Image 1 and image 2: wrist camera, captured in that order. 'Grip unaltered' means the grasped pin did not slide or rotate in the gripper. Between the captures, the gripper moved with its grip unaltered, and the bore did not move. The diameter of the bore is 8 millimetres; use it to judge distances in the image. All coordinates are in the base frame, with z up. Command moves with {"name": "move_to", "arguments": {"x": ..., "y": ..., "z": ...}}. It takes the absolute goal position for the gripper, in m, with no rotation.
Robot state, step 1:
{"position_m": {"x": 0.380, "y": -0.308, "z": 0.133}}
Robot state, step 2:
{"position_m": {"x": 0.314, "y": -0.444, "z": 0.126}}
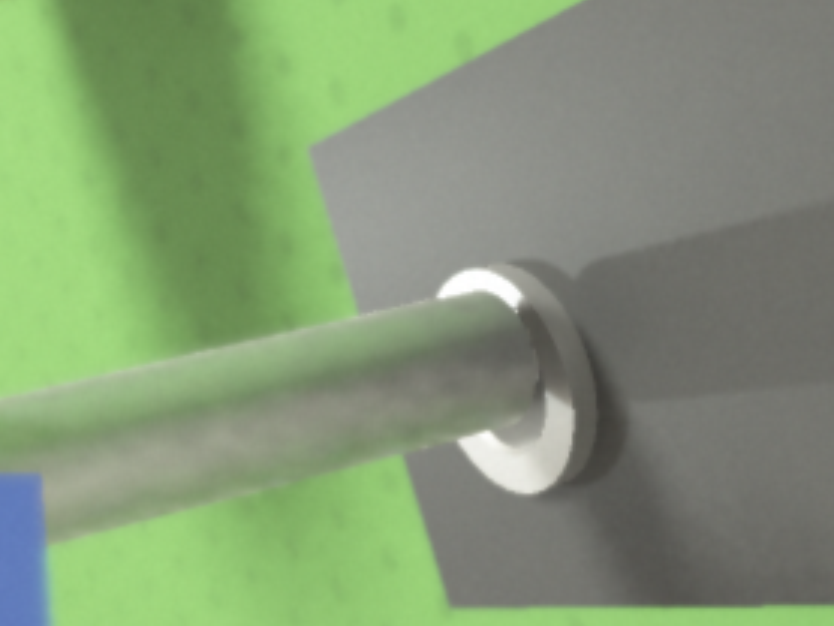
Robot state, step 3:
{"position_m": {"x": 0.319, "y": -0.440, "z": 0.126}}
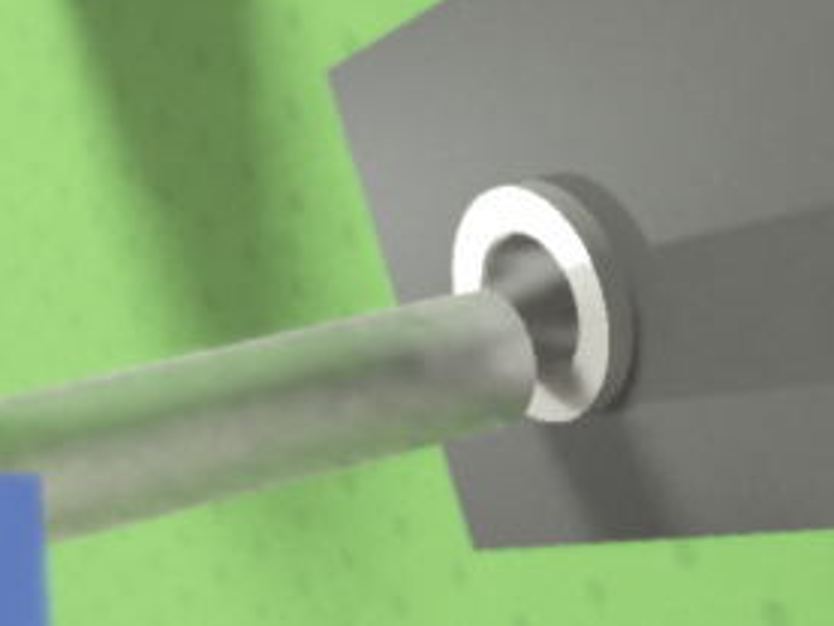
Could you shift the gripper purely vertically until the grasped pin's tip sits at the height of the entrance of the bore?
{"name": "move_to", "arguments": {"x": 0.319, "y": -0.440, "z": 0.125}}
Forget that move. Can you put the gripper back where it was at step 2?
{"name": "move_to", "arguments": {"x": 0.314, "y": -0.444, "z": 0.126}}
